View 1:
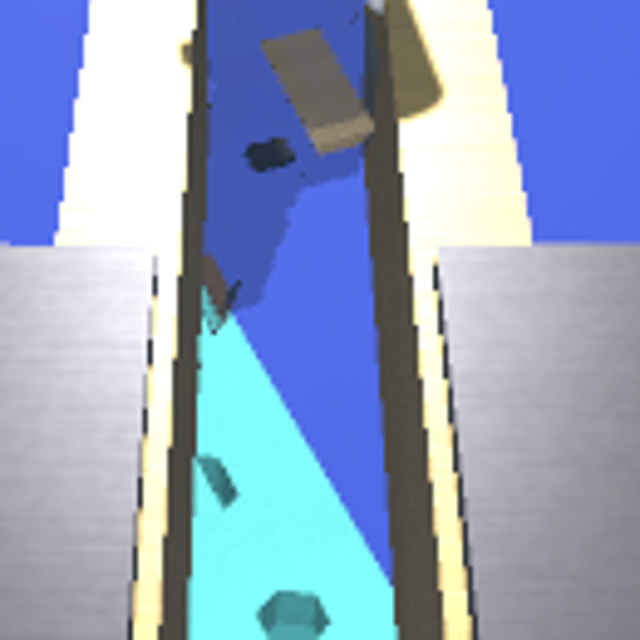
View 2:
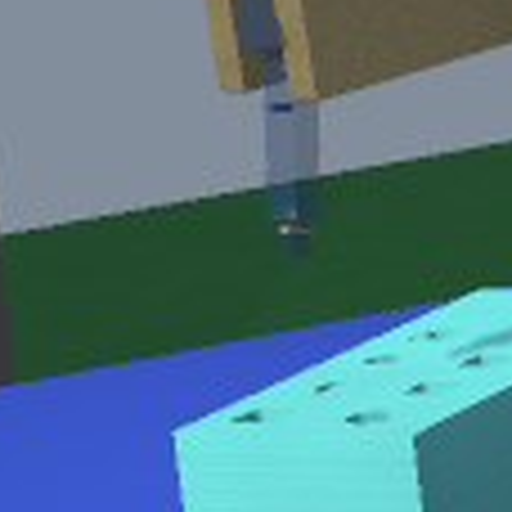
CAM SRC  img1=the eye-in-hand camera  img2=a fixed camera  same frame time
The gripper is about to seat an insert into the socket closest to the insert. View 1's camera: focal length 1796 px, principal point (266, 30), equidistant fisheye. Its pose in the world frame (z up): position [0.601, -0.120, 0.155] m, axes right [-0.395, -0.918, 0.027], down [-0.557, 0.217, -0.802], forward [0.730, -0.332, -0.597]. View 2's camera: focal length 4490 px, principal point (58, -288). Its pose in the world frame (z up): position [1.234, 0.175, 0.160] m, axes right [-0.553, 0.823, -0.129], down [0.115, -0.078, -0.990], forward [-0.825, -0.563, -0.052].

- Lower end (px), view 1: (206, 305)
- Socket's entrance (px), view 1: (218, 479)
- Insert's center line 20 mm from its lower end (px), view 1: (247, 171)
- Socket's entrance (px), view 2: (325, 387)
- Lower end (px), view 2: (295, 257)
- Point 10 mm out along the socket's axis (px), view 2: (317, 318)
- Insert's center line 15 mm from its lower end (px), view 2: (292, 151)
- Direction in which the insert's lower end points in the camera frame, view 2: [0.02, 0.98, -0.20]
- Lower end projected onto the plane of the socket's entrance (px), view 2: (313, 392)
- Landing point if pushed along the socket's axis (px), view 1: (205, 452)
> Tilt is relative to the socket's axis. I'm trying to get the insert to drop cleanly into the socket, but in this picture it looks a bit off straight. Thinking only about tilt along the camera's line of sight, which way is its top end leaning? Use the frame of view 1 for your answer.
Toward the camera
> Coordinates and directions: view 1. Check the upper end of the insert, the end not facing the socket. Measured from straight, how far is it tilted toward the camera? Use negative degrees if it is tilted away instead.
13°
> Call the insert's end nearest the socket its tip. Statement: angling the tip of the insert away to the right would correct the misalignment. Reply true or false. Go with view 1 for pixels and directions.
true
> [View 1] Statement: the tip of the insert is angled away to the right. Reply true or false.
false
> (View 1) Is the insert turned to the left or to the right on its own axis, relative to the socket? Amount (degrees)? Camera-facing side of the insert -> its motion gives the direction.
Right, 3°
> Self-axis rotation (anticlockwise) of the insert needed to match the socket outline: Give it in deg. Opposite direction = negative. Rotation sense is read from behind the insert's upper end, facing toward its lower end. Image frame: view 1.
-3
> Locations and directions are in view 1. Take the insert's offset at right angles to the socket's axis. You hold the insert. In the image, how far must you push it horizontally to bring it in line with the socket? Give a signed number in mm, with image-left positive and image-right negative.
-1 mm
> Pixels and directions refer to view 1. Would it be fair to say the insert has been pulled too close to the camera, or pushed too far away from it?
pushed
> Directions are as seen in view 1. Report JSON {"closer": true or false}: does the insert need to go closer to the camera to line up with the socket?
{"closer": true}
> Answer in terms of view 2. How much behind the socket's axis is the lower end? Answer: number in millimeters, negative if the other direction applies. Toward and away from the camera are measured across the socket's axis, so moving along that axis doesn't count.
-3
